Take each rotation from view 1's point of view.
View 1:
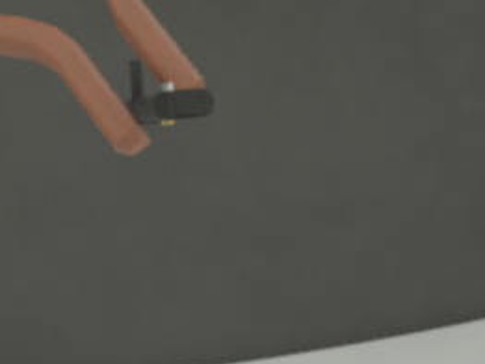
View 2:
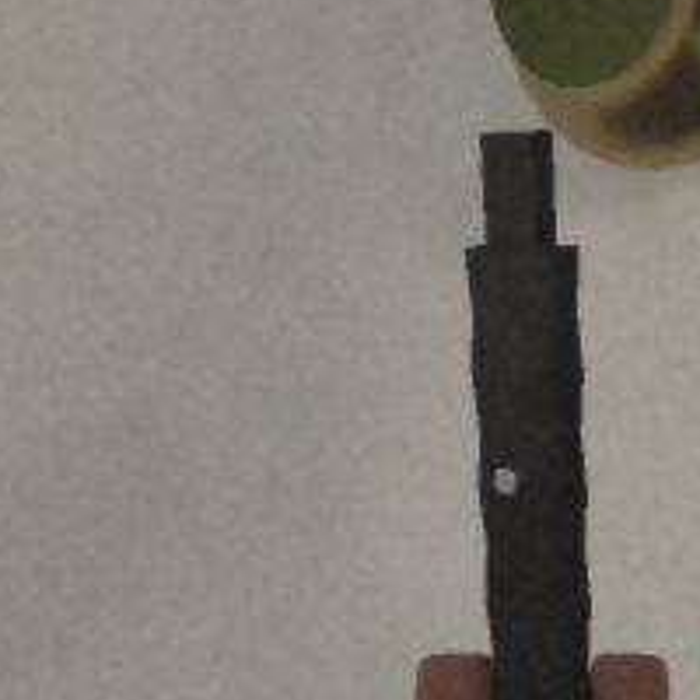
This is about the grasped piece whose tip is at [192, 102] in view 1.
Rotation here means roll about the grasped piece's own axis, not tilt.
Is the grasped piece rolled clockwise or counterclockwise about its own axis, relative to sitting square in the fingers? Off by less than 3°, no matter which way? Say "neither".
clockwise
